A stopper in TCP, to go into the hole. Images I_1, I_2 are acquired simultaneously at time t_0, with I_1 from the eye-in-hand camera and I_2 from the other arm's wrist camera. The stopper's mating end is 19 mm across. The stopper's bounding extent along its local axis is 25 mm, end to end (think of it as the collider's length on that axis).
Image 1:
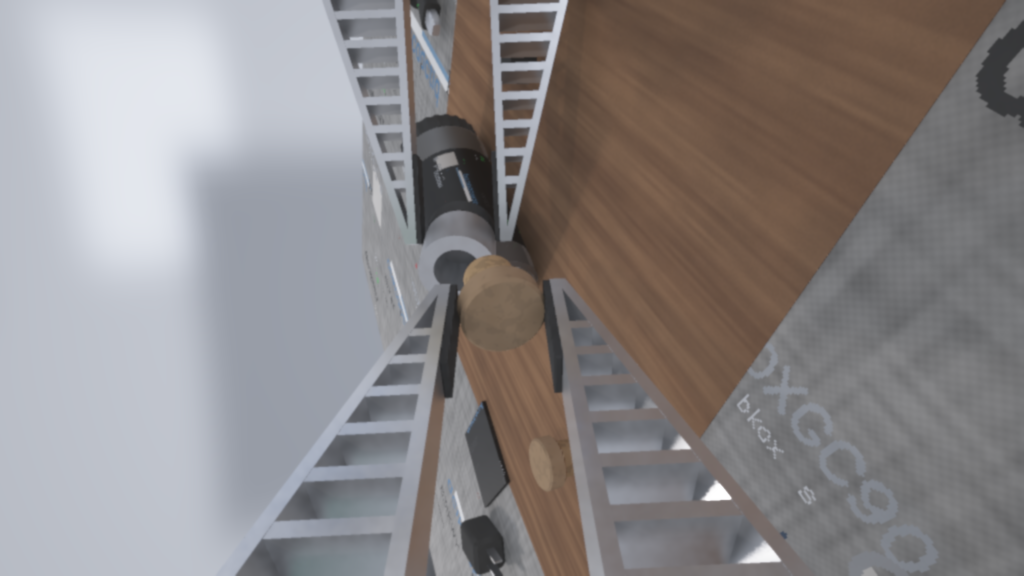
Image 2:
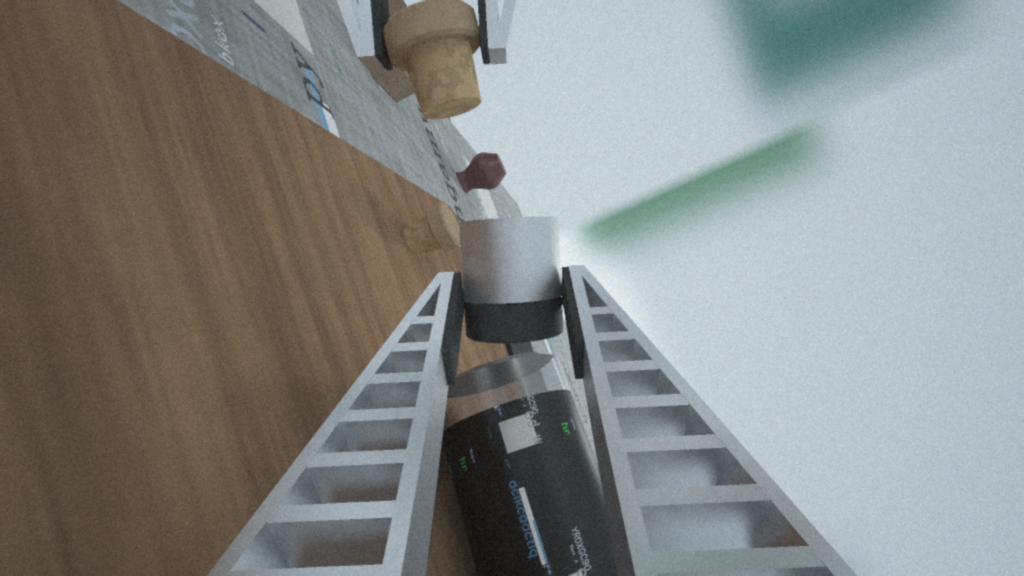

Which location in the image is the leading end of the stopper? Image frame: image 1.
(488, 277)
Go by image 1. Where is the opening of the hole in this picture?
(457, 270)
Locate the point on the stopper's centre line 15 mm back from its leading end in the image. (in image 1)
(498, 300)
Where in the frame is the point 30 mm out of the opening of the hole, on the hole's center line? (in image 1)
(452, 312)
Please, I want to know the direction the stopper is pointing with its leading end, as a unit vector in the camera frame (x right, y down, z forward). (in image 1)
[-0.23, -0.50, 0.84]
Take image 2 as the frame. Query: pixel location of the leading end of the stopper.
(452, 108)
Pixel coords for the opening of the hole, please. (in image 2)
(508, 220)
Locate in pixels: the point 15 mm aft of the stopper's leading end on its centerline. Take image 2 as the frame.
(438, 56)
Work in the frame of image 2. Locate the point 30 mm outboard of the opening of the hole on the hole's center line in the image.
(503, 123)
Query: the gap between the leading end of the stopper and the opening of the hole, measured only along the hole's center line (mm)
32 mm
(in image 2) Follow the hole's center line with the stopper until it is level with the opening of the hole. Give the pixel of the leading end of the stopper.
(459, 220)
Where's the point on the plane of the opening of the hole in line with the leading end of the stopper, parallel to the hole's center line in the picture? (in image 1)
(489, 236)
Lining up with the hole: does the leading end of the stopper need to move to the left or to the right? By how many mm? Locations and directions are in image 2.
Right, 15 mm
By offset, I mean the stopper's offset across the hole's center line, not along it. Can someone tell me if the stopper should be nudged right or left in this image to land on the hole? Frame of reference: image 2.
It should be nudged right.
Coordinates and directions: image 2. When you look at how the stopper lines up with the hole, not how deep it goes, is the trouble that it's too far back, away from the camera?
No
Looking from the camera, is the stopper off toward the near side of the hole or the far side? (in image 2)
Near side
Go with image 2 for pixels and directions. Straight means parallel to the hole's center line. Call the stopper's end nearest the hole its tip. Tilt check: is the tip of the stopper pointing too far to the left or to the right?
right
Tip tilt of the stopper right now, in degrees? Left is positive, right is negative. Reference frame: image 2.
-12°
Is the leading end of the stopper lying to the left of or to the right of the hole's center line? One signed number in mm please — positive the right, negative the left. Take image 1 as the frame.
12
